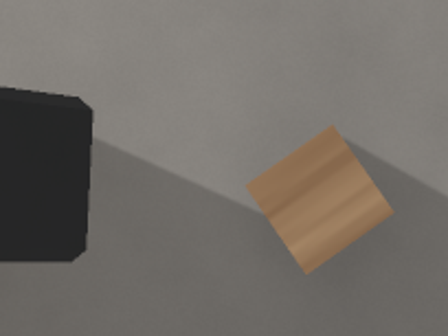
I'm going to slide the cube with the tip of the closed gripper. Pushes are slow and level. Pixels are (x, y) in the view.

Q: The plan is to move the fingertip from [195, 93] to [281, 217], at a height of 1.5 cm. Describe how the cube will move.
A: It slides, and turns counterclockwise by about 35° (seen from above).
